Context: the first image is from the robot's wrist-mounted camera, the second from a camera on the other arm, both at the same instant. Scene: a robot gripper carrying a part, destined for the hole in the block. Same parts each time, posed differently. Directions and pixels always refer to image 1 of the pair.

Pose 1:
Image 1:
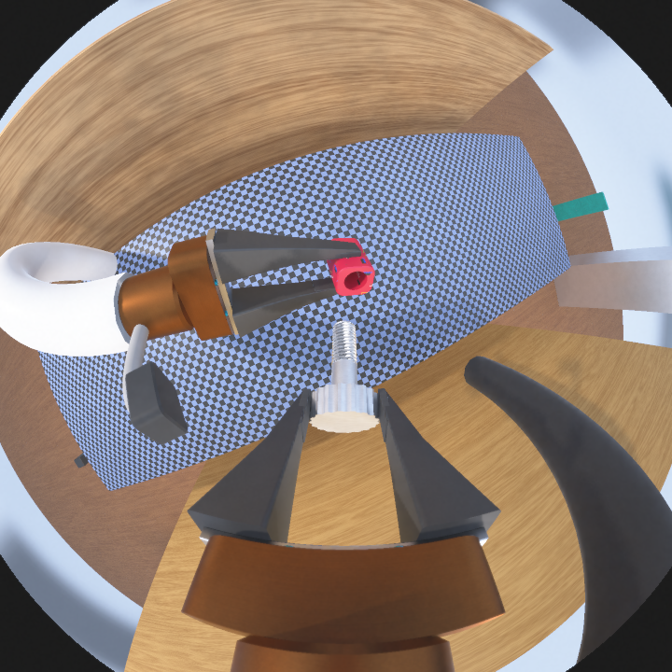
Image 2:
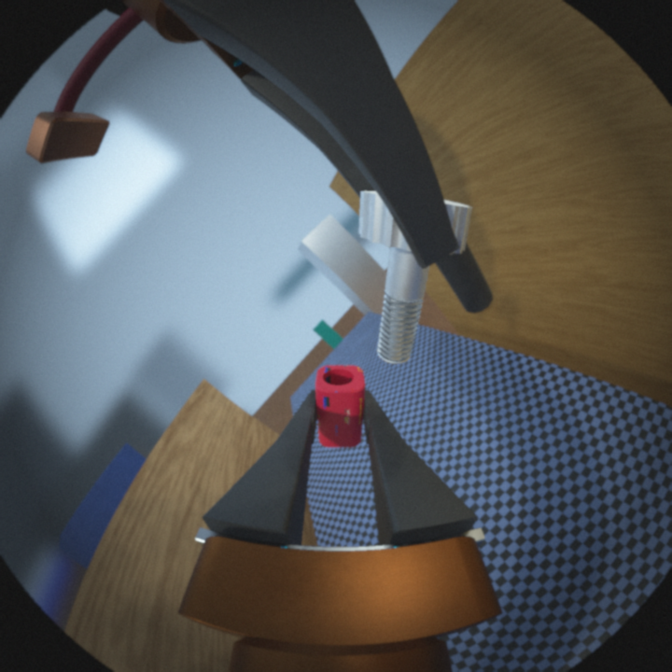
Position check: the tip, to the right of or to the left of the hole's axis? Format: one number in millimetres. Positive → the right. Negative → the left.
-23

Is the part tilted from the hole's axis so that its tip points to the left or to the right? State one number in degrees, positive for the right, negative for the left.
12.5

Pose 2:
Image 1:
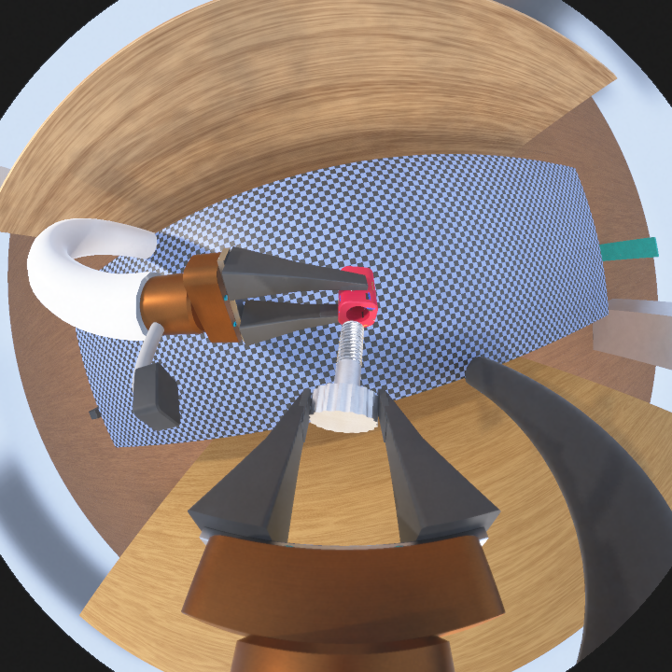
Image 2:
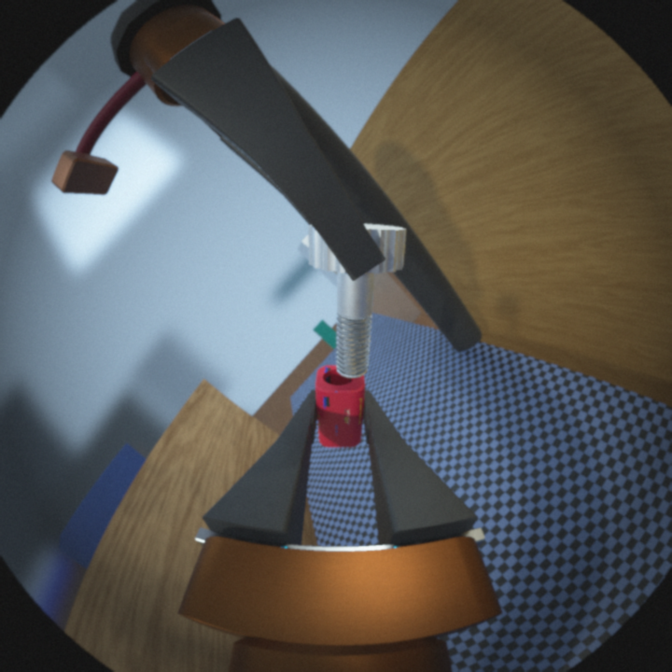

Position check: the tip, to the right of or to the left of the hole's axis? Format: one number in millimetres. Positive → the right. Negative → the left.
-5

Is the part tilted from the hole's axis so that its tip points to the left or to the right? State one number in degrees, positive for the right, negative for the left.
5.7

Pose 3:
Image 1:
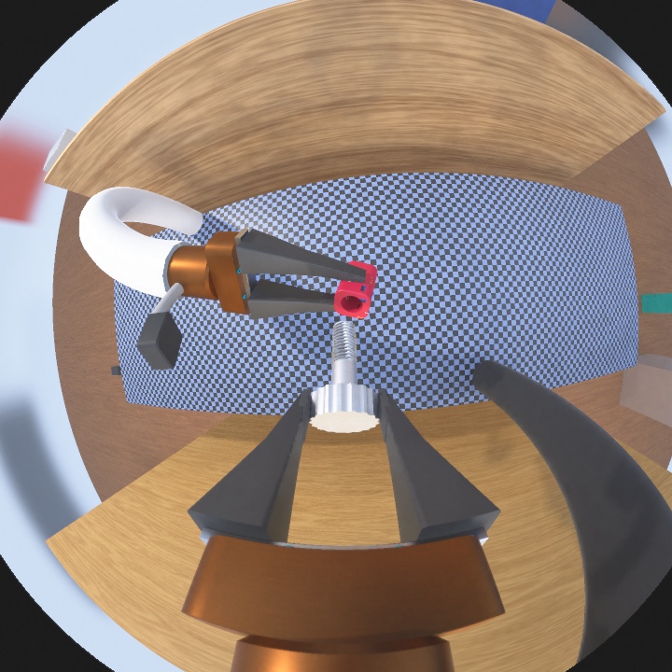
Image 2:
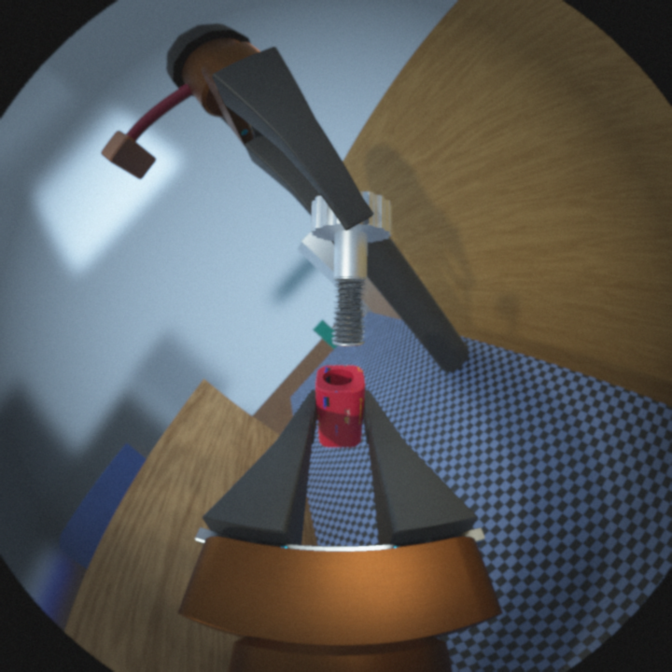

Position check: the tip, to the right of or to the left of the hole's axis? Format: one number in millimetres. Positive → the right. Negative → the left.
0

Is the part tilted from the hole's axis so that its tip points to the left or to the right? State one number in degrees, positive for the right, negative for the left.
-13.4

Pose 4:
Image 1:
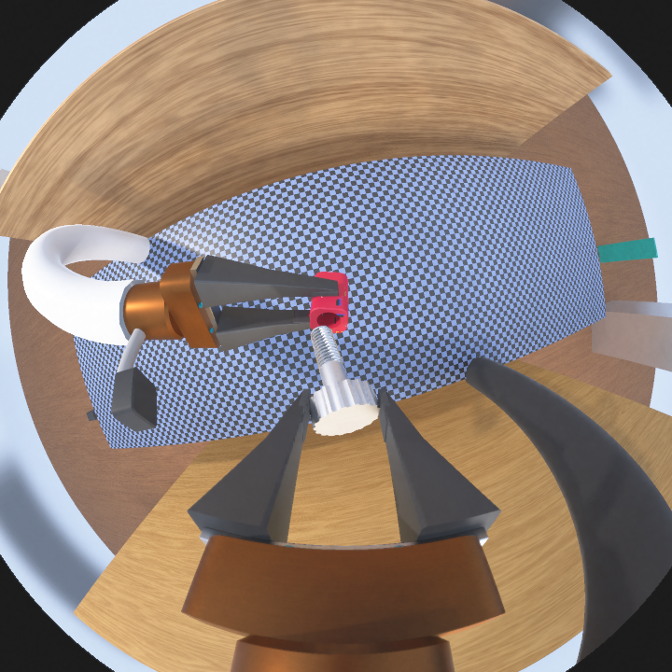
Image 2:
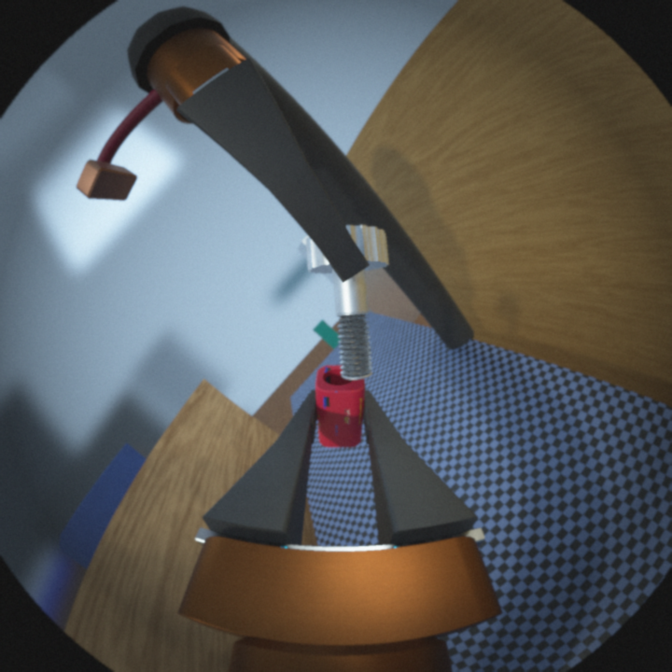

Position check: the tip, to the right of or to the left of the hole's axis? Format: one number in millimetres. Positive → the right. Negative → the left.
-6

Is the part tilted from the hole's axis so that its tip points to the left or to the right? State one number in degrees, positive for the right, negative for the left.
-15.0
